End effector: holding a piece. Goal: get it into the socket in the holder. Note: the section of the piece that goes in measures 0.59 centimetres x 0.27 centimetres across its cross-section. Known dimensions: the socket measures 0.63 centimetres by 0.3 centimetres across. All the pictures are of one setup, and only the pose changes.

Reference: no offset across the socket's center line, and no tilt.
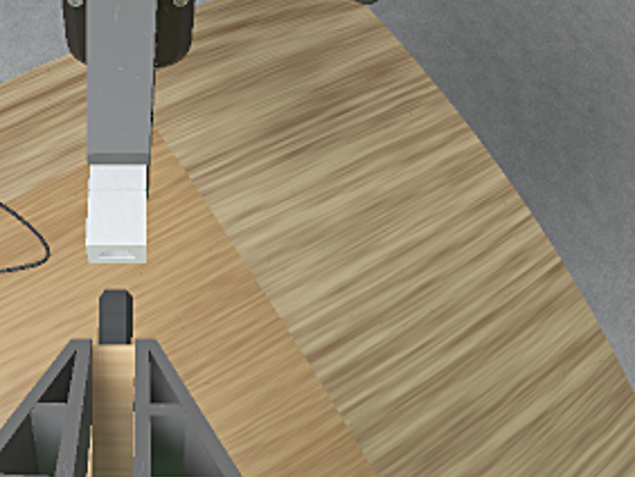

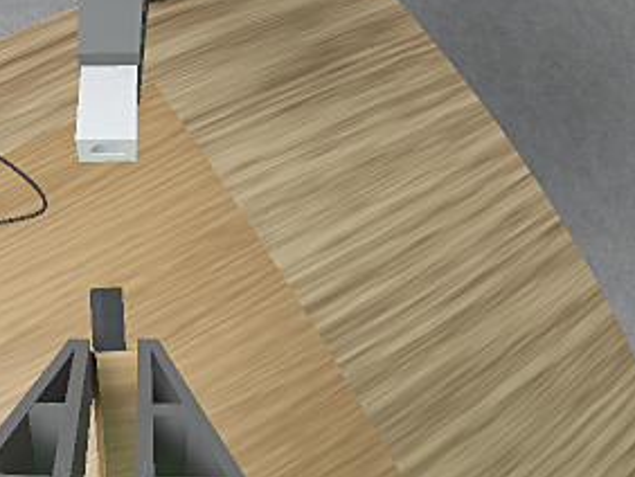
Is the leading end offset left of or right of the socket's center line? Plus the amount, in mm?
Right, 1.1 mm

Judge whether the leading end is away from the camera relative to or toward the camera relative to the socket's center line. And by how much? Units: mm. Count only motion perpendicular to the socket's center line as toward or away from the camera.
Away, 3.2 mm

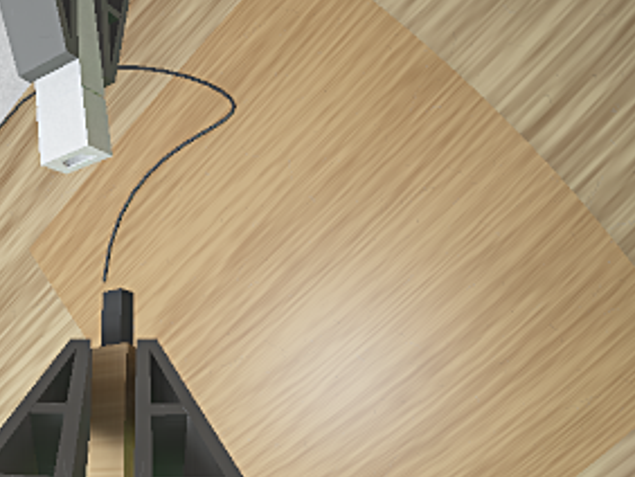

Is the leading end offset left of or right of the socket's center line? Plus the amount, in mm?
Right, 4.2 mm

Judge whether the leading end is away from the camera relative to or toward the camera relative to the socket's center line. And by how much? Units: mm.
Away, 4.8 mm

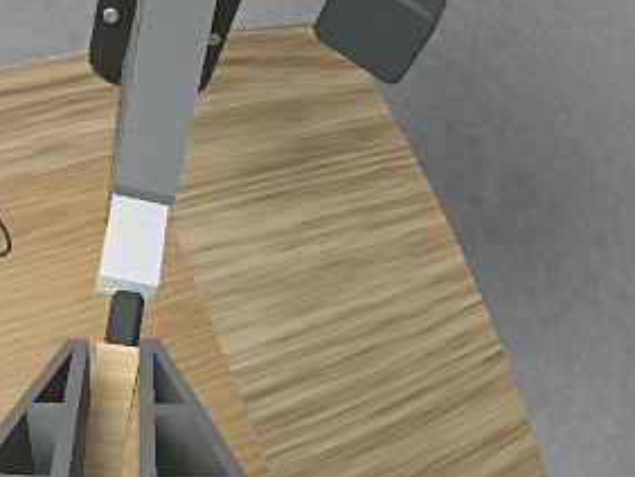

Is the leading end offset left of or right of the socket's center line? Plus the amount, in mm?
Right, 0.6 mm

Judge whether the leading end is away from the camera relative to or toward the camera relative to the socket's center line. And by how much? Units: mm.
Toward, 4.0 mm

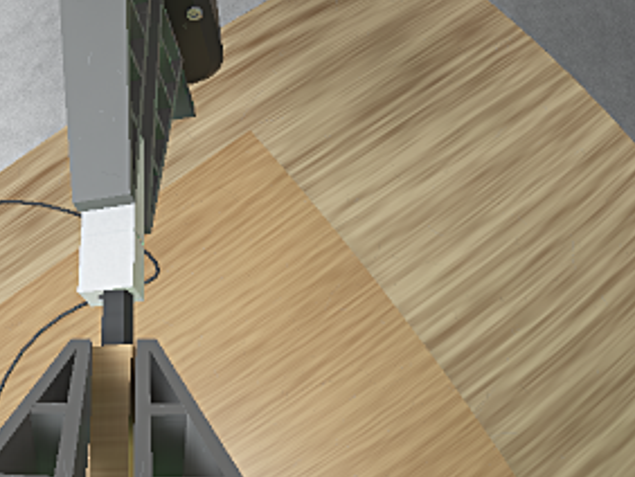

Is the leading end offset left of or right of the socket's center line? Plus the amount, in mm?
Right, 0.8 mm

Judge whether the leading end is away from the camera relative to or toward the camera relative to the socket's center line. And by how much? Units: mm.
Toward, 6.6 mm

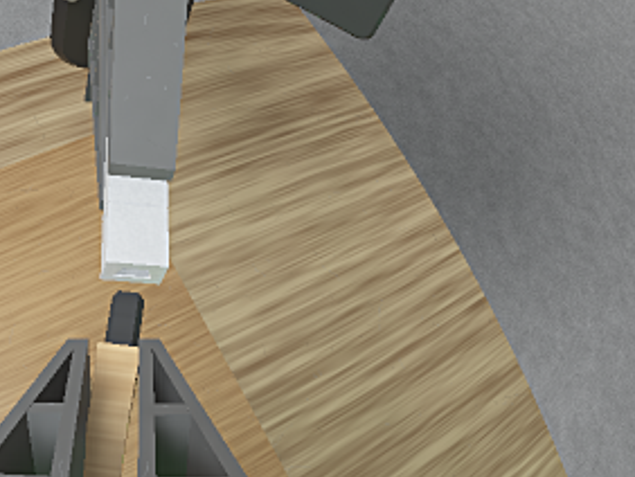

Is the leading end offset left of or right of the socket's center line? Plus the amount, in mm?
Left, 0.9 mm

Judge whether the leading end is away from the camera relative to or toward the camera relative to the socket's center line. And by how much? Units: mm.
Away, 4.3 mm

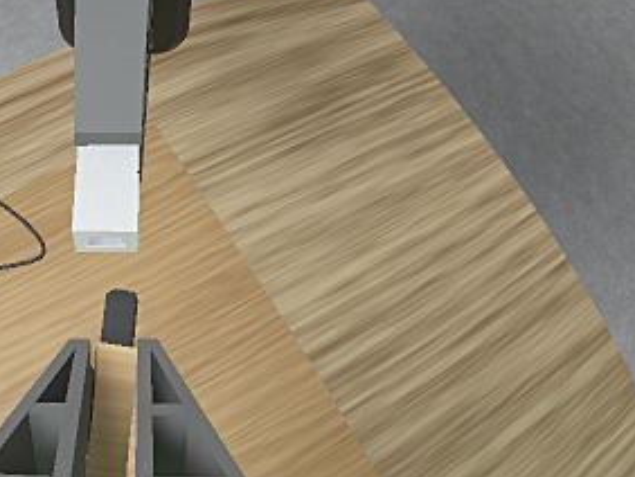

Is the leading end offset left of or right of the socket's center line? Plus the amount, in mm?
Right, 3.3 mm

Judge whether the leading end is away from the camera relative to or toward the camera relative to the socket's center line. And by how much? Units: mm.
Away, 8.3 mm

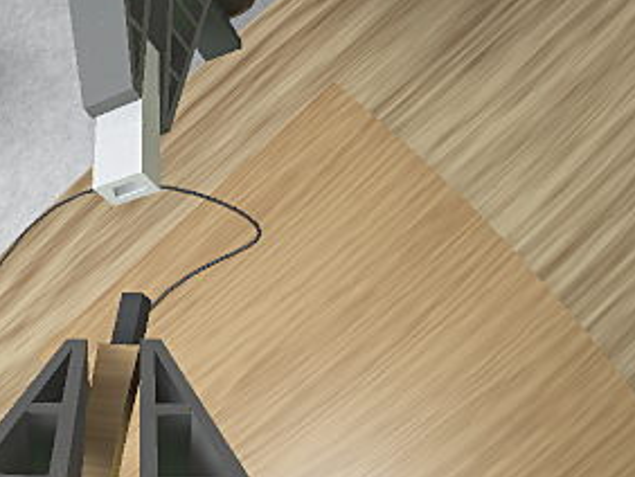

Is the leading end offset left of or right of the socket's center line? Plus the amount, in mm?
Right, 1.7 mm

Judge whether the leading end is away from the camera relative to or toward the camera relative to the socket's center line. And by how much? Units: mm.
Away, 3.4 mm
